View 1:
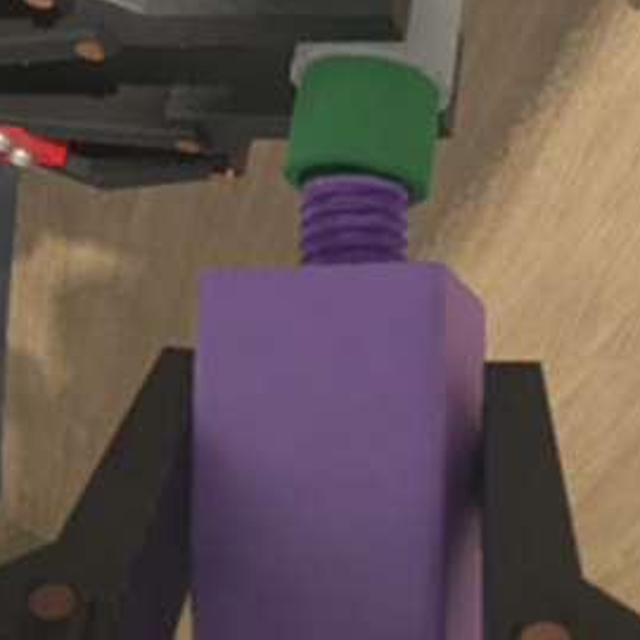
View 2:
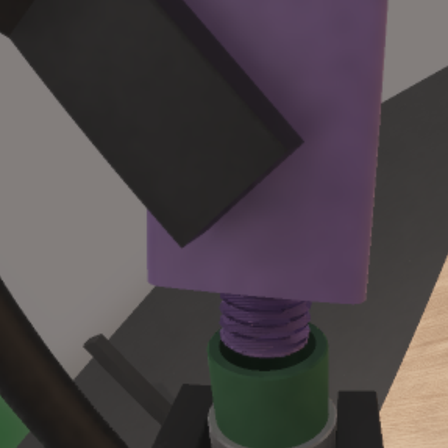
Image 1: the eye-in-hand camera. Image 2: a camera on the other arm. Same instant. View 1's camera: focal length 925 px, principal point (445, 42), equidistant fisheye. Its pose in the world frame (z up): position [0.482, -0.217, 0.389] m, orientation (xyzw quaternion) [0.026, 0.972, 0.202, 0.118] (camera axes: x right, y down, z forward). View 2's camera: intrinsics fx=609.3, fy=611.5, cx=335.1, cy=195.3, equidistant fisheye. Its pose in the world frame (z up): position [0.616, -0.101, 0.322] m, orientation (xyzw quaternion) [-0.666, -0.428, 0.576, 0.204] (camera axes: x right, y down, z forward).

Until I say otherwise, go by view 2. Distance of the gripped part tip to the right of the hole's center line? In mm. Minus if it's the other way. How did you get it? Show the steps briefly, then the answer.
Leading end at (264, 338), hole at (267, 343)
Gap along the axis ≈ 1.0 mm
Pushed straight in, it lands at (264, 342)
Its miss has a component of 2.7 px to the left
Scale that way ≈ 5.66 px/mm
Offset = 2.7 / 5.66 = 0.5 mm
Answer: -0.5
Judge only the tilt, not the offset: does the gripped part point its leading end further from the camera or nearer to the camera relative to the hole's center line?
nearer
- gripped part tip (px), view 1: (354, 191)
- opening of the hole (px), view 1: (355, 186)
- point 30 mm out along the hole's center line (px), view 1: (325, 391)
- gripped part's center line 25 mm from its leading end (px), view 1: (350, 364)
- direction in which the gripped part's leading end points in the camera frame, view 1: [-0.01, -0.89, 0.45]
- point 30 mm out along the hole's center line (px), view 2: (259, 179)
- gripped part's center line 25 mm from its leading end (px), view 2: (269, 199)
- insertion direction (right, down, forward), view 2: [0.00, 0.95, 0.32]
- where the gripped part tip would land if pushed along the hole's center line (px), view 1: (355, 184)
